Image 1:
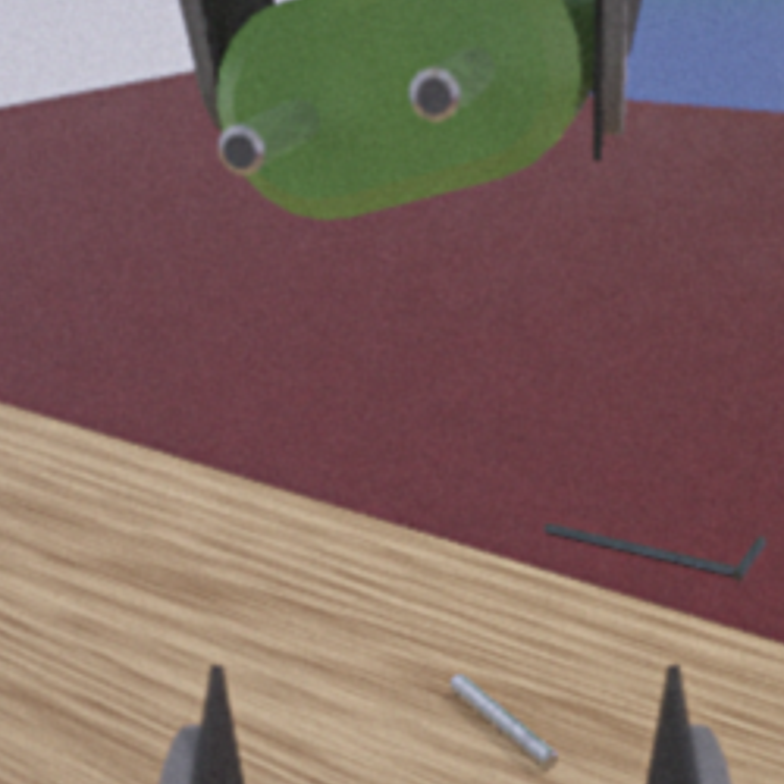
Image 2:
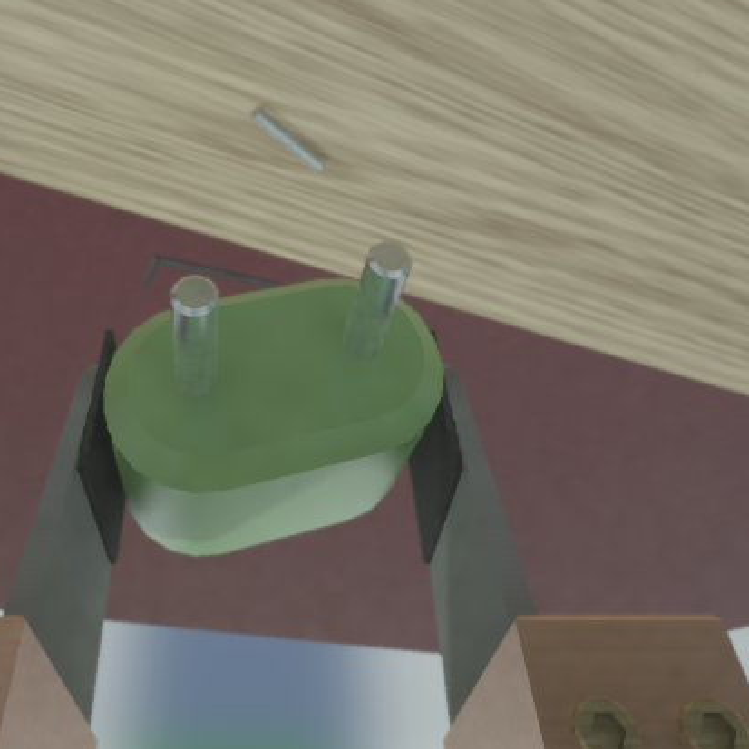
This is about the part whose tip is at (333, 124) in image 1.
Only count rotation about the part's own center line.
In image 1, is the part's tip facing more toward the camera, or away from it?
toward
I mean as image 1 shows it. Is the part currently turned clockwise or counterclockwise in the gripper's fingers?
counterclockwise
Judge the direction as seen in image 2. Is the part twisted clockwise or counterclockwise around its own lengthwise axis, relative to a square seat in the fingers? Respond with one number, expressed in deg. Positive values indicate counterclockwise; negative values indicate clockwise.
15
